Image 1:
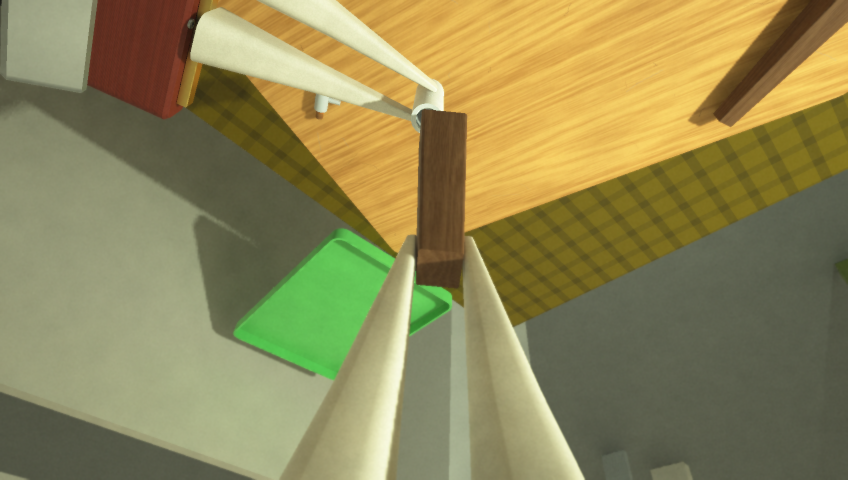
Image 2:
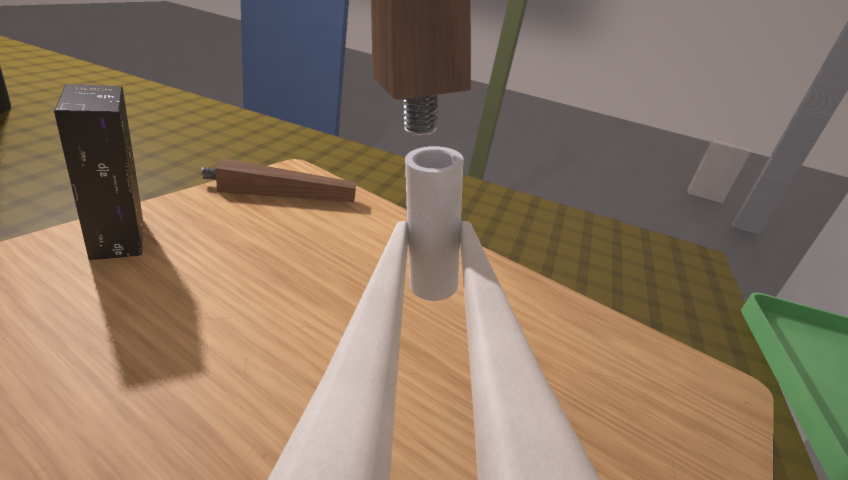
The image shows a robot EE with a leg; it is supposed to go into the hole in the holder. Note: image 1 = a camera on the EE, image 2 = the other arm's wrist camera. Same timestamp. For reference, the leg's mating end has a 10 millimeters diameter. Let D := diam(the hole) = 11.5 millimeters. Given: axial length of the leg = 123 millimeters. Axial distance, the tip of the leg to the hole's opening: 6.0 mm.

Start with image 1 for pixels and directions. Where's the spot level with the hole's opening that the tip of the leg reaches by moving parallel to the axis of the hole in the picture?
[442, 119]
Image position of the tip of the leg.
[442, 123]
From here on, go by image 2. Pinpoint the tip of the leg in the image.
[420, 129]
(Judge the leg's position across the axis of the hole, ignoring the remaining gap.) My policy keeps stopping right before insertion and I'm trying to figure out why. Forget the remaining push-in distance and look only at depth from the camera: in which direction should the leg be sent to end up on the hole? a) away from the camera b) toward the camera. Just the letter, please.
b
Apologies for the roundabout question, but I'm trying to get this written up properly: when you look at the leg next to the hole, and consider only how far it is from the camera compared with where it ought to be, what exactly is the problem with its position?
It's too far from the camera
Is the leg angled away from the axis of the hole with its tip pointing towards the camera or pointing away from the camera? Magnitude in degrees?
0.0 degrees
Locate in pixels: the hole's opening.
[434, 158]
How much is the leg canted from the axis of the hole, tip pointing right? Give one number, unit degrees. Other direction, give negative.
0.0
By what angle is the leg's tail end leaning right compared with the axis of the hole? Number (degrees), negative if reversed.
0.0
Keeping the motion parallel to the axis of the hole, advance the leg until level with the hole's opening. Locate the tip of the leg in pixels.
[421, 148]
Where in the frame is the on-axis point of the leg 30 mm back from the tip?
[419, 17]
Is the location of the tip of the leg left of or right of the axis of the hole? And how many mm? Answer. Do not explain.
Left, 3.8 mm
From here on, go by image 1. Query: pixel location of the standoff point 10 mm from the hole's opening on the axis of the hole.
[426, 126]
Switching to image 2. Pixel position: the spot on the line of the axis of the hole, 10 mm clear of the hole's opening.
[434, 125]
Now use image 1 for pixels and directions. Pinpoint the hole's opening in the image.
[427, 119]
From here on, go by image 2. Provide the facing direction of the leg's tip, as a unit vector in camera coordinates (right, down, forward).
[0.00, 0.82, 0.58]
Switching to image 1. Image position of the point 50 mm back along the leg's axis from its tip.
[441, 164]
